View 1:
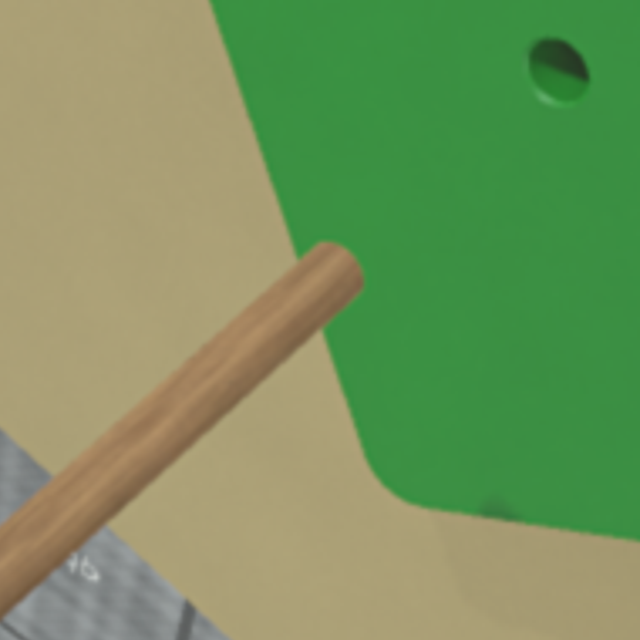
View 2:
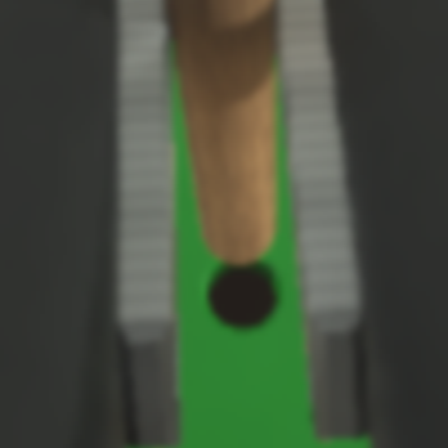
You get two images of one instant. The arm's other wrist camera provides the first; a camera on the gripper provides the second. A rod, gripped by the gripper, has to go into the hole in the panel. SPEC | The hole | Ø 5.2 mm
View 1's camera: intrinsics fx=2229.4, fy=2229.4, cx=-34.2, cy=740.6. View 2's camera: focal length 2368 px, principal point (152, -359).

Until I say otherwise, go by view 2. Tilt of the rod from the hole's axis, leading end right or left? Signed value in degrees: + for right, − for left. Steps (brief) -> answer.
Leading end at (237, 226)
30 mm back along its center line: (229, 117)
If it were straight, that would be at (232, 120)
The difference has a component of 2.8 px left
At about 20.17 px/mm, that's 2.8 / 20.17 = 0.1 mm
Its back end leans asin(0.1 / 30) = 0° that way
Final answer: 0
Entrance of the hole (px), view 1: (555, 72)
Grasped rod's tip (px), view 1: (337, 270)
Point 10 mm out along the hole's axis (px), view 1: (478, 141)
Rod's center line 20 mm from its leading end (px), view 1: (154, 434)
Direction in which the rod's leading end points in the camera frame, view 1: [0.67, -0.62, 0.41]
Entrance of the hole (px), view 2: (241, 291)
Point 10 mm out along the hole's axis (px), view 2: (240, 269)
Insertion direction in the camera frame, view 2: [0.04, 0.40, 0.92]
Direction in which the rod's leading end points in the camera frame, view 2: [0.05, 0.41, 0.91]
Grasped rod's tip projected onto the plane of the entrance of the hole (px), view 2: (241, 293)
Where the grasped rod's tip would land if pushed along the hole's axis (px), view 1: (557, 73)
